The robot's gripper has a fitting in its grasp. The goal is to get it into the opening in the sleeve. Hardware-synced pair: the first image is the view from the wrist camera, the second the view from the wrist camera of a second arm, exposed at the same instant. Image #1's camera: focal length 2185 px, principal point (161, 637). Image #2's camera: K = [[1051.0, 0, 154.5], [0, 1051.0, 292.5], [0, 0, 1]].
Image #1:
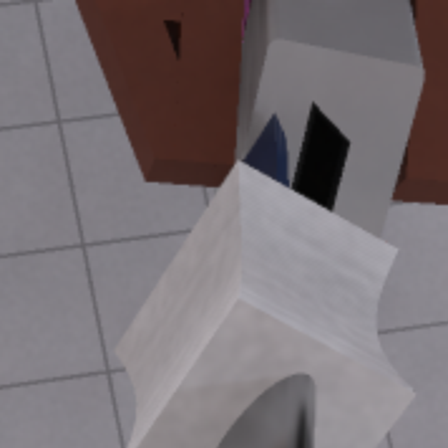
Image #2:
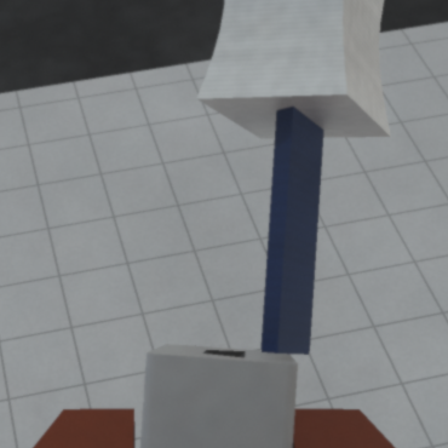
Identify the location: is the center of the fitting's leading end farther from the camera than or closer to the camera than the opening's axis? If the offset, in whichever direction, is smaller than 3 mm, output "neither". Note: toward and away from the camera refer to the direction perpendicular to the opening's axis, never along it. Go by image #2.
neither
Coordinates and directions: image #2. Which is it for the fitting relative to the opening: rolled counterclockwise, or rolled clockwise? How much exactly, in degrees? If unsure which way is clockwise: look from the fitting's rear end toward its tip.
19.2° clockwise
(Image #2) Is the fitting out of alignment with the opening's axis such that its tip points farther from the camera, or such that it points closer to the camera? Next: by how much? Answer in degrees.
1.7° closer
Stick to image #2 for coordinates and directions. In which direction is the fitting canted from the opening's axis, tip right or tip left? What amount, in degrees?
0.1° right
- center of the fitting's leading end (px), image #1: (251, 168)
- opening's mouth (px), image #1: (315, 185)
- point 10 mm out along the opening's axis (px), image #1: (322, 272)
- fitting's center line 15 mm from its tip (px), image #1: (253, 312)
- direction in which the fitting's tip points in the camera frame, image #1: [0.03, -0.61, 0.79]
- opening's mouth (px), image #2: (224, 352)
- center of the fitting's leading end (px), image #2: (283, 353)
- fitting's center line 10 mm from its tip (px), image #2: (294, 185)
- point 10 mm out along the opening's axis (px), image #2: (236, 185)
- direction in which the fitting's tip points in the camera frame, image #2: [-0.07, 1.00, -0.04]
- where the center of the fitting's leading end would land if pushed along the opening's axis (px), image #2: (283, 357)
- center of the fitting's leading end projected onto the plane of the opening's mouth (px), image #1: (251, 166)
